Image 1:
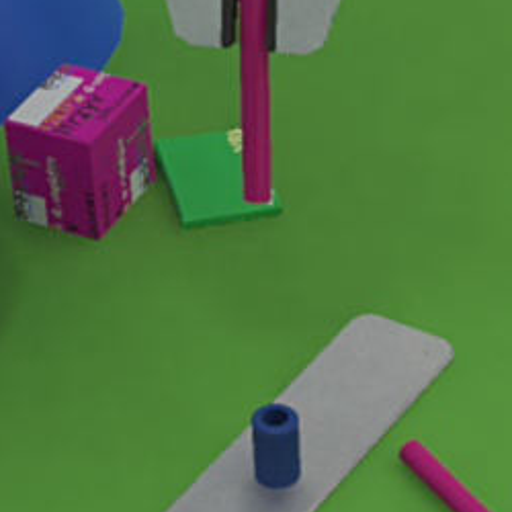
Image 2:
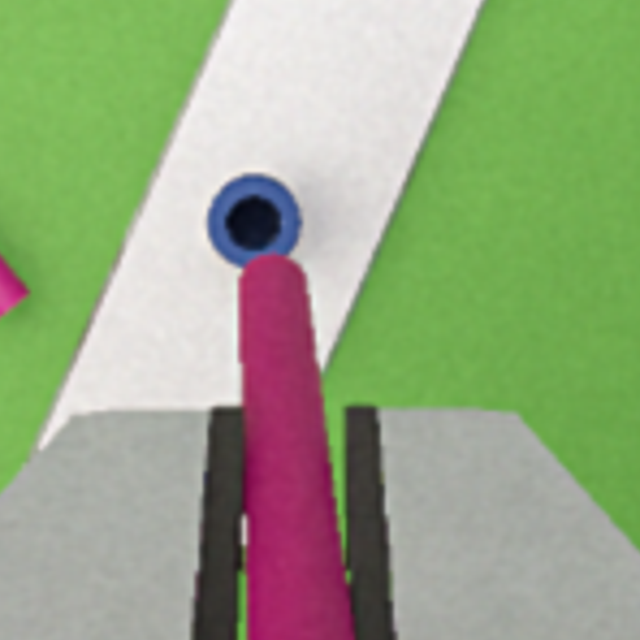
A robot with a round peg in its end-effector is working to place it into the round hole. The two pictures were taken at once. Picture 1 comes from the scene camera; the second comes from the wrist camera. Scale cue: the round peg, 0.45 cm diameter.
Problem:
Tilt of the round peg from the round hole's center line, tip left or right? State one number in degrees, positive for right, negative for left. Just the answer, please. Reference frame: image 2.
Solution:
-1.4
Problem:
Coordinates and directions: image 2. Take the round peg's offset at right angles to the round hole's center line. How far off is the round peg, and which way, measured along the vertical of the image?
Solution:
2.1 mm toward the bottom
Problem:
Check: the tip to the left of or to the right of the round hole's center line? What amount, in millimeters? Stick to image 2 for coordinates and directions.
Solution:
Right, 1.5 mm
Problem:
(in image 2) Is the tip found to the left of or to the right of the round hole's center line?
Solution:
Right
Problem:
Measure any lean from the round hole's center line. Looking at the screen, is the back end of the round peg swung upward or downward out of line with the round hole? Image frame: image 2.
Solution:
downward
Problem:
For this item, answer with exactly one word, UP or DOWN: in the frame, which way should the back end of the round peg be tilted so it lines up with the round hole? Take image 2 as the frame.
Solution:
UP
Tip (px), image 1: [257, 199]
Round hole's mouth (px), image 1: [274, 417]
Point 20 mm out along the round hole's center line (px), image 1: [270, 321]
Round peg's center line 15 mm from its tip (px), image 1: [255, 104]
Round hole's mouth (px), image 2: [253, 223]
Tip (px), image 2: [273, 287]
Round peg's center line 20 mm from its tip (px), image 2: [283, 419]
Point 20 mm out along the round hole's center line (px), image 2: [251, 235]
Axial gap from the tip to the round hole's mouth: 42.1 mm
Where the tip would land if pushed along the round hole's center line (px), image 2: [271, 248]
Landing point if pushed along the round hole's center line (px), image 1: [267, 408]
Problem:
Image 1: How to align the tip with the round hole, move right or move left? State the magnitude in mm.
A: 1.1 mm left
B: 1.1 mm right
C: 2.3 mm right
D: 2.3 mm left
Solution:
B
